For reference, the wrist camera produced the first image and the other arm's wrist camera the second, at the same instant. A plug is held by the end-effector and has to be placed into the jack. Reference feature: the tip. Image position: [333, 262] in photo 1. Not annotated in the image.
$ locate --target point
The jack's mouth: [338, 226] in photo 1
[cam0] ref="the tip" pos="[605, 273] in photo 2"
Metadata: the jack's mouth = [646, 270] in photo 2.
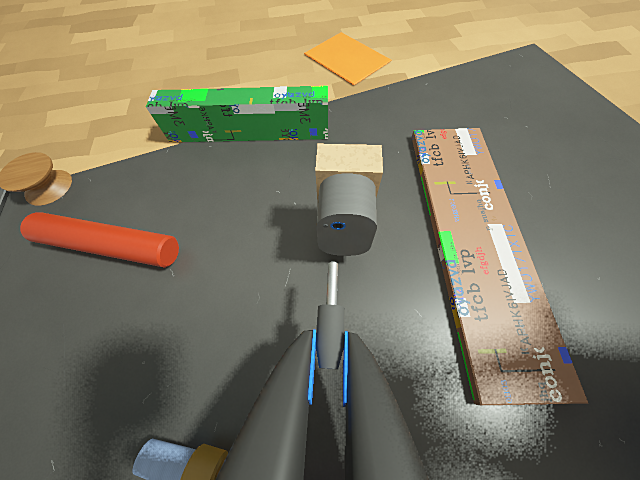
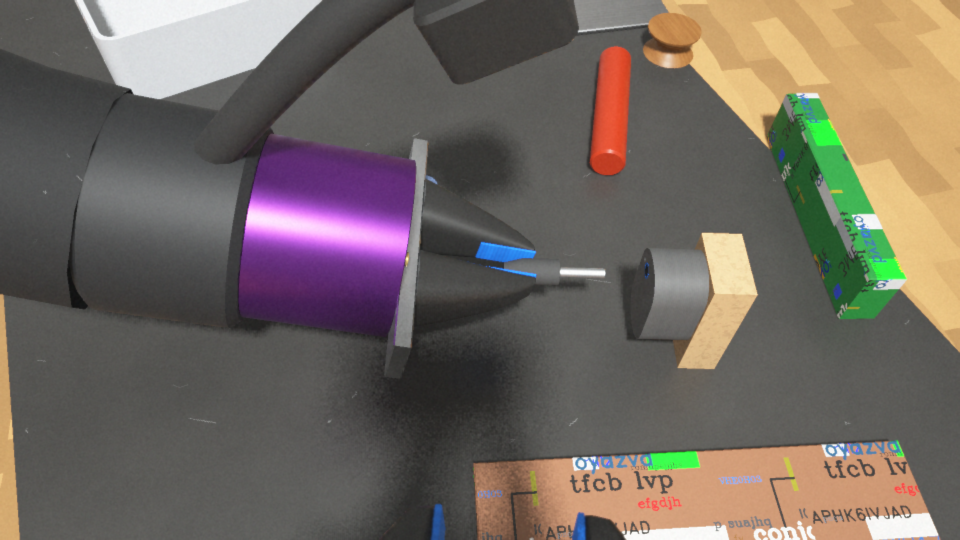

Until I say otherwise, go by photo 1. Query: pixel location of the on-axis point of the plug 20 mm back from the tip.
[331, 312]
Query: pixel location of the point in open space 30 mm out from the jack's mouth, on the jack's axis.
[335, 297]
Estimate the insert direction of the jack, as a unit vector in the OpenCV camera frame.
[0.06, -0.89, 0.44]
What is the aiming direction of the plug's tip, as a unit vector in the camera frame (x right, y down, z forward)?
[0.06, -0.90, 0.44]
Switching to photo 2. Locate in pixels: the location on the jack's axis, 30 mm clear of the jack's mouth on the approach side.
[566, 268]
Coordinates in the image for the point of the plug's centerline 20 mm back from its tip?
[553, 272]
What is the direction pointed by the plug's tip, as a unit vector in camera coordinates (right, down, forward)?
[1.00, 0.03, 0.01]
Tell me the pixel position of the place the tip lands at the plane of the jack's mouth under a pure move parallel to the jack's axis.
[643, 274]
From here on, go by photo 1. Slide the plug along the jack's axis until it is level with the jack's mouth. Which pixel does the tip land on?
[334, 231]
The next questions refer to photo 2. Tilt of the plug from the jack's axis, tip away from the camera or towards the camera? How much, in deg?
0.4 degrees towards
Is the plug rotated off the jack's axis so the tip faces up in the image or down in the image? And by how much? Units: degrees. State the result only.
0.1 degrees up
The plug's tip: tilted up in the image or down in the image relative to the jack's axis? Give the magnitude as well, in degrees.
0.1 degrees up
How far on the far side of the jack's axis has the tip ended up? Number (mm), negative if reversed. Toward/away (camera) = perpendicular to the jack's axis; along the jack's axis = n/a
4
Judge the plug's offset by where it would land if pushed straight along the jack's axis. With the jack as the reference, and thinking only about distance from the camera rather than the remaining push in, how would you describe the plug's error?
Further from the camera than the target
